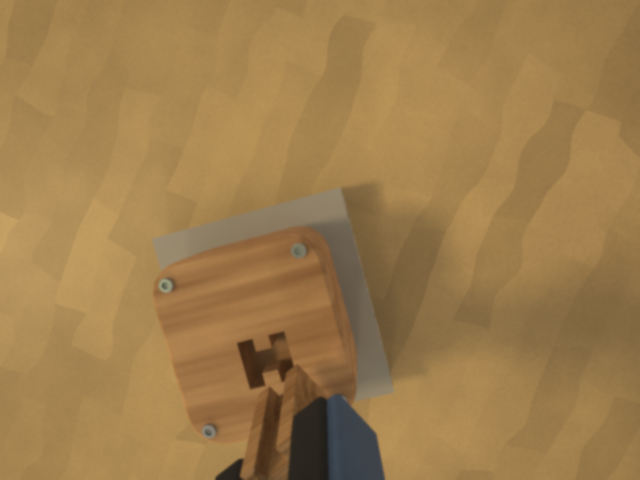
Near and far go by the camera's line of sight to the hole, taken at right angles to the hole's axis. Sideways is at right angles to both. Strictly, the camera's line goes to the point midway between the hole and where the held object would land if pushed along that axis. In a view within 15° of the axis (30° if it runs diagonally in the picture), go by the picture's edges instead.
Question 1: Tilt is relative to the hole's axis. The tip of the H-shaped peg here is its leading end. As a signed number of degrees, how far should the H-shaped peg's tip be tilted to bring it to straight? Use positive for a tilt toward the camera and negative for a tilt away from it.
-5°

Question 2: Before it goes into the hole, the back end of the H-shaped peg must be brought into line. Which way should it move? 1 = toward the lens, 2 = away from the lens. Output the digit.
1

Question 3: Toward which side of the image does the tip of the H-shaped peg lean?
Left

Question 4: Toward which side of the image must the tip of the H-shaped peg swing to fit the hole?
Right

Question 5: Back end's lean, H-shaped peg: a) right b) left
a

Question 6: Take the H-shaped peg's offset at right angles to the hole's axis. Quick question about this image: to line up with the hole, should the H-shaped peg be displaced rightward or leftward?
It should be displaced leftward.

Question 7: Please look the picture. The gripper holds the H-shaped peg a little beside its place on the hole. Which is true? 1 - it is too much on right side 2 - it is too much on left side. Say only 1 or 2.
1

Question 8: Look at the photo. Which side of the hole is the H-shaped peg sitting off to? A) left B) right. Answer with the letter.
B

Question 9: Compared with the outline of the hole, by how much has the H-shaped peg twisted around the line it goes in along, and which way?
Anticlockwise, 25°.

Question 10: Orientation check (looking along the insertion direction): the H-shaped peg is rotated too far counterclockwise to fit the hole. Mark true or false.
True

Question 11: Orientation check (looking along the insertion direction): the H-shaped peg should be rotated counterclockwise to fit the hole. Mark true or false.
False
